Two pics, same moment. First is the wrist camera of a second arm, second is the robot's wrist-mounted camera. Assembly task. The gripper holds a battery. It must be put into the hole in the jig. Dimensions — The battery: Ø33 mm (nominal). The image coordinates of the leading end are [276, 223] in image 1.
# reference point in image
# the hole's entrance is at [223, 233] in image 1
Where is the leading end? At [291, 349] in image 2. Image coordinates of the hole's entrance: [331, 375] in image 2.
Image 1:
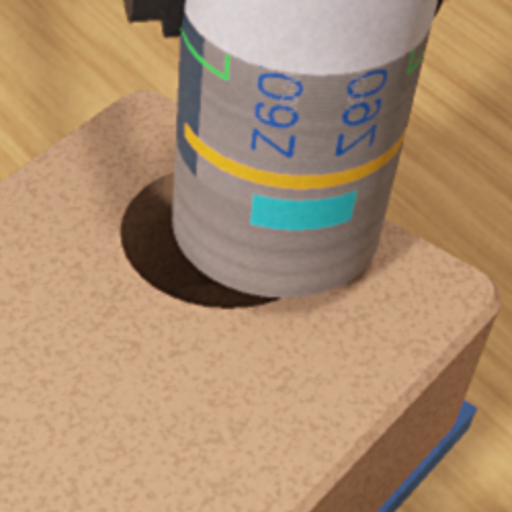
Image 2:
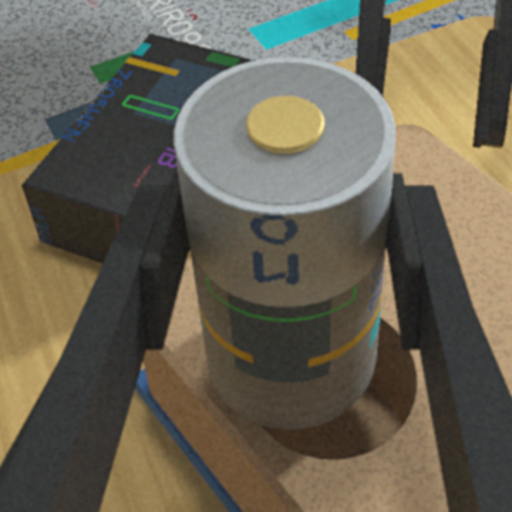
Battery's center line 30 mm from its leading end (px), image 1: [299, 57]
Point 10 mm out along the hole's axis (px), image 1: [227, 184]
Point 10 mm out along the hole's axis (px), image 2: [331, 347]
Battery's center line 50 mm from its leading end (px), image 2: [286, 176]
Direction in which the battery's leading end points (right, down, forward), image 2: [0.00, 0.74, 0.67]
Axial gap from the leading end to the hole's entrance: 4.1 mm
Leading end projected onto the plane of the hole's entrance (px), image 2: [291, 360]
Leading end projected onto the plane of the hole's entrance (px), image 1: [273, 242]

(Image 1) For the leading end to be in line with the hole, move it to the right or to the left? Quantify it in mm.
Left, 8.3 mm

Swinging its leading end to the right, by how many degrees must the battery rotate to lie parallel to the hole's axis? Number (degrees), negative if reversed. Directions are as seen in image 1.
0

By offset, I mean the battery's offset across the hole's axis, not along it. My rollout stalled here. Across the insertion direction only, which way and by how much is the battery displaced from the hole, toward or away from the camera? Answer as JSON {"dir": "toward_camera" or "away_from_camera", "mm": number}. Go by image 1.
{"dir": "toward_camera", "mm": 1.0}

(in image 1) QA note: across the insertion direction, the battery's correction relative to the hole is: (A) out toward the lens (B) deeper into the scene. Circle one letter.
B
